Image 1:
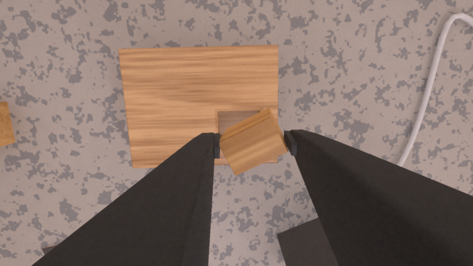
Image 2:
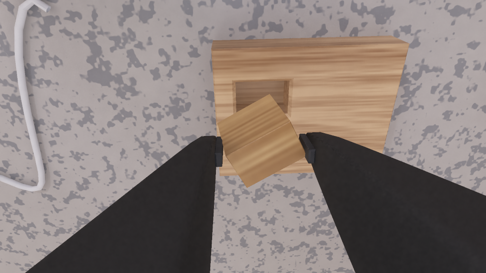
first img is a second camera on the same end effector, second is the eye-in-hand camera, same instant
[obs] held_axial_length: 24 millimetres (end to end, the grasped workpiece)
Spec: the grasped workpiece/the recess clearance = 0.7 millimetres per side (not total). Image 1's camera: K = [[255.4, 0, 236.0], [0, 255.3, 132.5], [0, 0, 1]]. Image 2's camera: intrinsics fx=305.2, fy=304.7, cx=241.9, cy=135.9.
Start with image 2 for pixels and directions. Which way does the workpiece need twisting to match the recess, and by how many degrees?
Clockwise, 26°
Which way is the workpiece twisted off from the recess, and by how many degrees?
Counterclockwise, 26°
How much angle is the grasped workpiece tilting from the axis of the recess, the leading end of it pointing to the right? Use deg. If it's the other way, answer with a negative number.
-8
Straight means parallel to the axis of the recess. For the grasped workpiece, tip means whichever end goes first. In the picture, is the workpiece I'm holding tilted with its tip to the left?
Yes
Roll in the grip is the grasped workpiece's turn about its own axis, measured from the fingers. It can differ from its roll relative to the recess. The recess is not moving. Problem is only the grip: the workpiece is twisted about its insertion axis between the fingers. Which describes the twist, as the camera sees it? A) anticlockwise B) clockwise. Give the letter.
A
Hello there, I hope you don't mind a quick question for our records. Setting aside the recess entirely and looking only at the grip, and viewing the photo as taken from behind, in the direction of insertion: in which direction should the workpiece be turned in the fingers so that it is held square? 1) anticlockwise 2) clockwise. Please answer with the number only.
2
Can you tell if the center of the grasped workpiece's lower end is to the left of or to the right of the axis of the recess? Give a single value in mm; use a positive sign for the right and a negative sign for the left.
-6.1
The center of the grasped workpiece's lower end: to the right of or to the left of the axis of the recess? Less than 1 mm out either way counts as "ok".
Left
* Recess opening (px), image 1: (239, 125)
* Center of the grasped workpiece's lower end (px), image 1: (254, 131)
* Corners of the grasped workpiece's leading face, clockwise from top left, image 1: (226, 128), (269, 107), (283, 135), (240, 155)
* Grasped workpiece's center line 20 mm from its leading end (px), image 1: (252, 144)
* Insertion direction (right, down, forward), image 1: [-0.03, -0.21, 0.98]
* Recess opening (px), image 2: (262, 99)
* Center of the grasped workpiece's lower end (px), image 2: (251, 123)
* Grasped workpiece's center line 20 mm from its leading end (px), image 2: (264, 150)
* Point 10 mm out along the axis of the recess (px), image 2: (264, 109)
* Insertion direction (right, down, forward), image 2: [-0.04, -0.49, 0.87]
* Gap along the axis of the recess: 20.7 mm
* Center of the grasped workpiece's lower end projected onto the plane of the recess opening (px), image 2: (248, 101)
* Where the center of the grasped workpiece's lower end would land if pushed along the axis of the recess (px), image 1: (250, 123)
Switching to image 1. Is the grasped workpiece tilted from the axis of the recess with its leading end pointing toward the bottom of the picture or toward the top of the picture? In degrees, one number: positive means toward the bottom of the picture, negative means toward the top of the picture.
-2
